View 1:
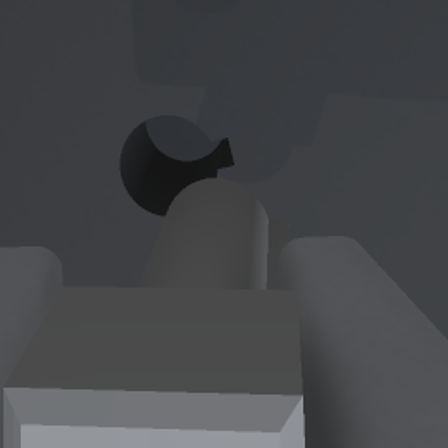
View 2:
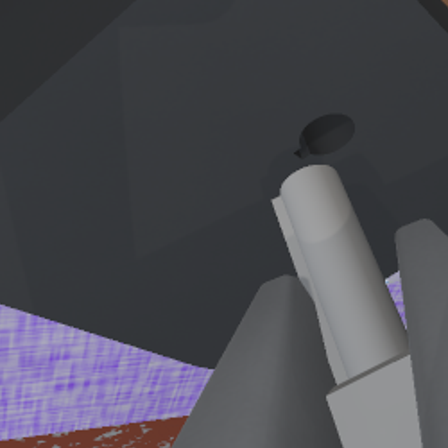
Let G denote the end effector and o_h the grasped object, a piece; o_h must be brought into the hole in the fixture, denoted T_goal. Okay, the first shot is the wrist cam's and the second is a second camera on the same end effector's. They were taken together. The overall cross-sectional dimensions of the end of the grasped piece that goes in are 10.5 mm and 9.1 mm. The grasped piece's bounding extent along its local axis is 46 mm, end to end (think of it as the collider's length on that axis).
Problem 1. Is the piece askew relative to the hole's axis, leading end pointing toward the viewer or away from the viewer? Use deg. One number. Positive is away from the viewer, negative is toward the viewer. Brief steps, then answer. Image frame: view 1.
If it were straight, the piece would be seen about 18° from end-on
It's seen about 16° from end-on
Its rear end leans 18 - 16 = 2° toward the viewer, so its leading end points away from the viewer
=> 2

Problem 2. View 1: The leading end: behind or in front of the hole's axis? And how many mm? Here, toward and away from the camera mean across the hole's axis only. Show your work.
View 1: leading end at (216, 234), hole at (168, 165)
View 2: leading end at (309, 185), hole at (327, 134)
Let g be the gap along the axis, d the offset away from view 1's camera, and s the offset to the right in view 1
s ≈ 5.6 mm
In view 1 it looks 3.5 mm out along the axis: 0.26 g + 0.96 d - 0.1 s = 3.5
In view 2 it looks 5.8 mm out along the axis: 0.77 g - 0.63 d - 0.09 s = 5.8
Solving: g = 9.5 mm, d = 1.6 mm
=> 1.6 mm behind

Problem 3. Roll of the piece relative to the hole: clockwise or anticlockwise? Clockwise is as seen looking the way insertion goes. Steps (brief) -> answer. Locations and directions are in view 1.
Across its leading end, its midline runs from (154, 233) to (279, 234)
Matched to the hole, that would run from (156, 247) to (277, 220)
So it's rolled about 12° clockwise
=> clockwise
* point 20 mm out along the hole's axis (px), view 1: (142, 235)
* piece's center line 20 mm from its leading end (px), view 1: (199, 325)
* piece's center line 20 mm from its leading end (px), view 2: (355, 300)
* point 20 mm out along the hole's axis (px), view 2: (370, 234)
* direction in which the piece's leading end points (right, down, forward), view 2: [-0.28, -0.71, 0.65]
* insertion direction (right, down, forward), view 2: [-0.26, -0.70, 0.67]
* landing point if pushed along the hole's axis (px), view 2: (291, 139)
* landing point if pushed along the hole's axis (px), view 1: (221, 200)
